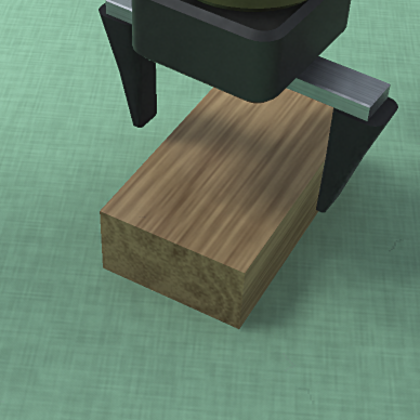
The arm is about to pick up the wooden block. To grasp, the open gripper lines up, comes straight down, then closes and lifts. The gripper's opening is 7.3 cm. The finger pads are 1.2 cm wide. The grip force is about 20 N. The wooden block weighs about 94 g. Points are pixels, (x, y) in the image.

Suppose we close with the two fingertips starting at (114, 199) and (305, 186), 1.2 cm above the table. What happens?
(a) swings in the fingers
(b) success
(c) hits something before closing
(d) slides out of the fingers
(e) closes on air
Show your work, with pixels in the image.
Way in: a finger hits the wooden block at (313, 144).
Answer: c
